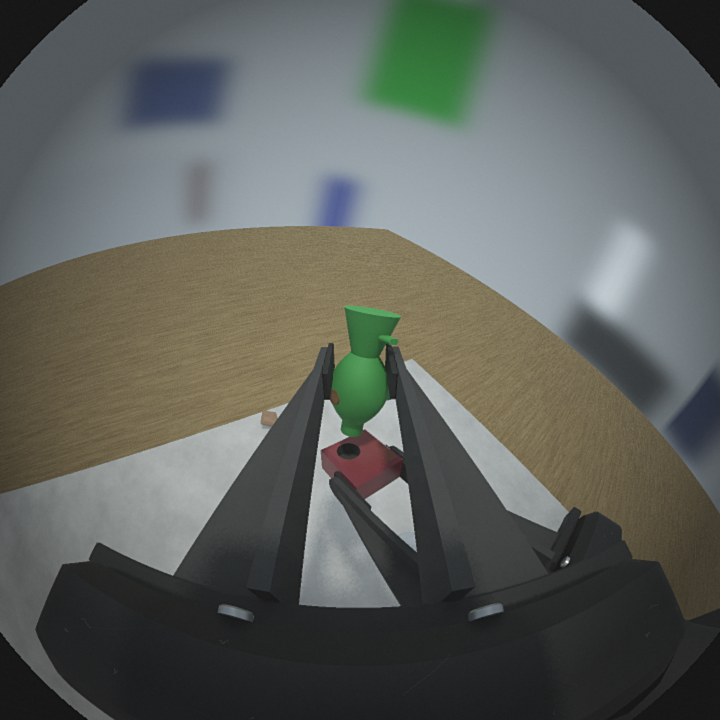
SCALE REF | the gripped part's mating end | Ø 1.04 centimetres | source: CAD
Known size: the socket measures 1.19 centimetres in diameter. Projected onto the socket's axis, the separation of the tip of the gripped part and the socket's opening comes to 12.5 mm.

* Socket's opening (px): (348, 451)
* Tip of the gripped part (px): (351, 431)
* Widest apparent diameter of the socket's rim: 24 px
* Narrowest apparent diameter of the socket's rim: 16 px
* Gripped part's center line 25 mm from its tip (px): (359, 383)
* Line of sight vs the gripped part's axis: 59°
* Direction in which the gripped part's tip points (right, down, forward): [-0.16, 0.94, 0.28]
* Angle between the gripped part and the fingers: 101°
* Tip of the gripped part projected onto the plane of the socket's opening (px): (351, 450)
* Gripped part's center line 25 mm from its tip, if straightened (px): (351, 386)
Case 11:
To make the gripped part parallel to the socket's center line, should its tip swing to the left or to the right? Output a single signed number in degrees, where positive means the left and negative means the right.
-8
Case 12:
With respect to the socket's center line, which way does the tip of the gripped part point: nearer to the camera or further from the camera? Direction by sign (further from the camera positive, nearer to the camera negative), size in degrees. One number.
-9
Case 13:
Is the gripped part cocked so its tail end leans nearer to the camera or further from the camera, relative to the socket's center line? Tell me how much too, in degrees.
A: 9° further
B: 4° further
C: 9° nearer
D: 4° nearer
A
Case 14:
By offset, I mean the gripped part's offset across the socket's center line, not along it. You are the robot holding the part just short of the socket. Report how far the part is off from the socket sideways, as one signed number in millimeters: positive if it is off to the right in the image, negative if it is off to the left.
+1.2 mm
